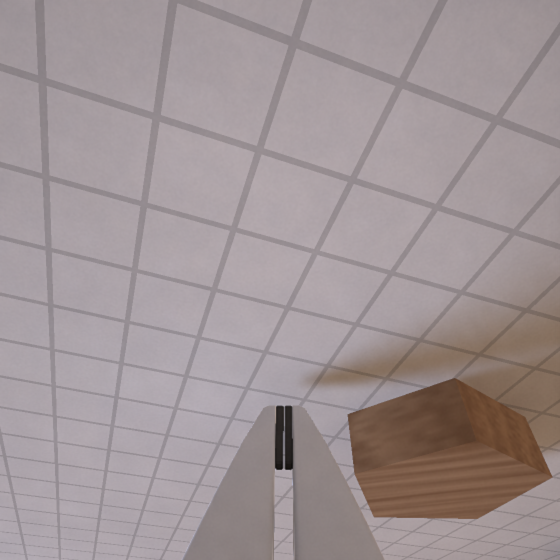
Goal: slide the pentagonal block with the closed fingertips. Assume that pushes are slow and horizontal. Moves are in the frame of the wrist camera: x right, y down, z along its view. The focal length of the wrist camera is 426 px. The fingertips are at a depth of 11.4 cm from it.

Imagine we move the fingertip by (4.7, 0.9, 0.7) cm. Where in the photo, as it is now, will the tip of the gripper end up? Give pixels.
(449, 432)

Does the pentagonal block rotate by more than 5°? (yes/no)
yes

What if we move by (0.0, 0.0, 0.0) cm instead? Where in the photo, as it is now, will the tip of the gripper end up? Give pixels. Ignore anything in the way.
(284, 408)

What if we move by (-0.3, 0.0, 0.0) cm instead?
(271, 409)
